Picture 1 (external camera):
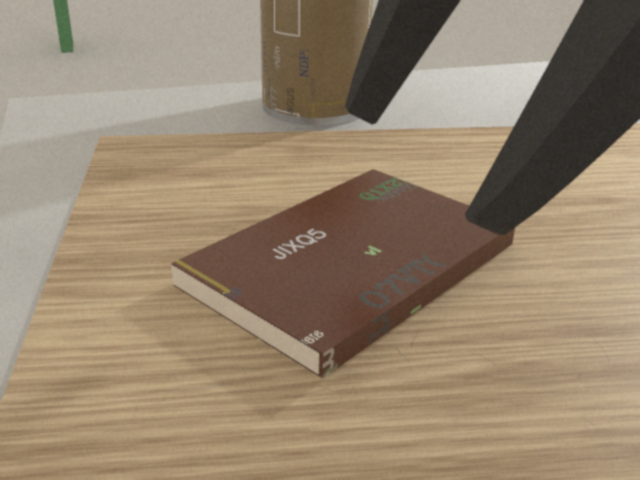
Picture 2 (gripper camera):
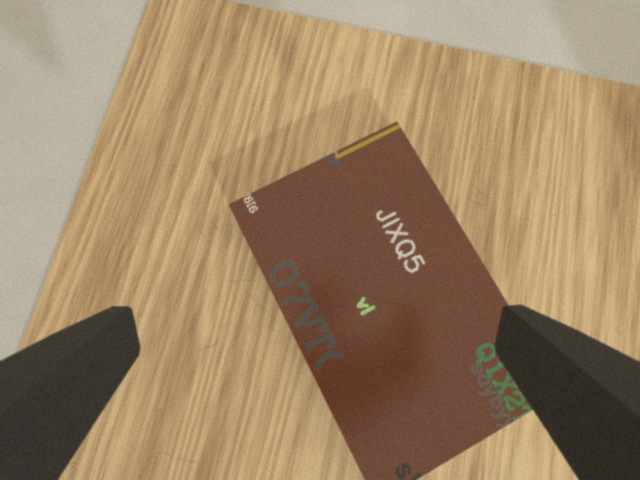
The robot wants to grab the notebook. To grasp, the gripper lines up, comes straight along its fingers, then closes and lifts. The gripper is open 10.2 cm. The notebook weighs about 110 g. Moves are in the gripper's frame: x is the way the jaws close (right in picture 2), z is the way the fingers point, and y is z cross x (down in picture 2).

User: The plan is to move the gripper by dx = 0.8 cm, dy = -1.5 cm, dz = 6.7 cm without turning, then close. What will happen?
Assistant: A finger hits the notebook on the way in.

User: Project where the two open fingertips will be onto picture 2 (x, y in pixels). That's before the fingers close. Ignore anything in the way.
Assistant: (222, 213) and (448, 212)
